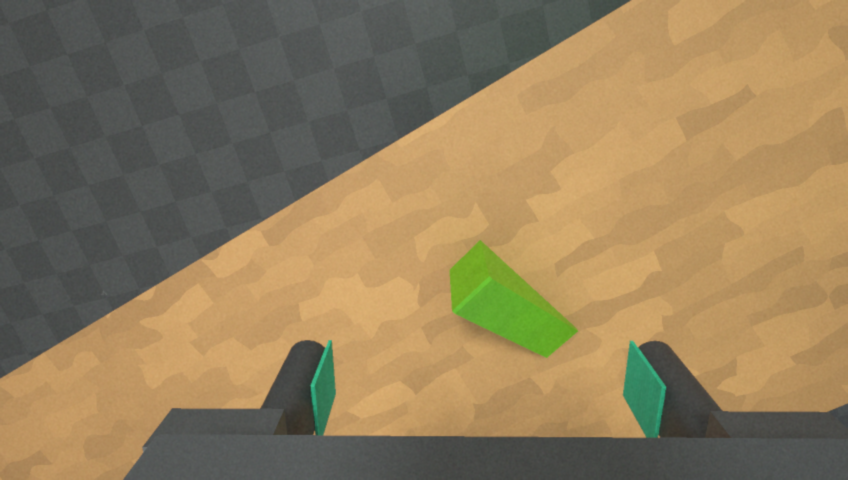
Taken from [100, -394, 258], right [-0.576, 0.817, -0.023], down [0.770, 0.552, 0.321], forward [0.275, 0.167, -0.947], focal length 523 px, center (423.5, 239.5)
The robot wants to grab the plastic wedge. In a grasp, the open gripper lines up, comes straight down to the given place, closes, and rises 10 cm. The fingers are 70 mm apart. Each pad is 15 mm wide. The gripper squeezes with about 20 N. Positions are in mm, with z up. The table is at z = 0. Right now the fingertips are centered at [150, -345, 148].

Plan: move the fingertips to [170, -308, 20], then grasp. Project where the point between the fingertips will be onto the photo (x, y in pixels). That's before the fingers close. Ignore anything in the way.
[495, 290]

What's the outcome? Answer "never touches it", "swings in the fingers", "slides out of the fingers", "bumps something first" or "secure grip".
secure grip

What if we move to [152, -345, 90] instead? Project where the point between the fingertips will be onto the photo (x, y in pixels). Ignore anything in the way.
[463, 278]

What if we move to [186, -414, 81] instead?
[250, 234]
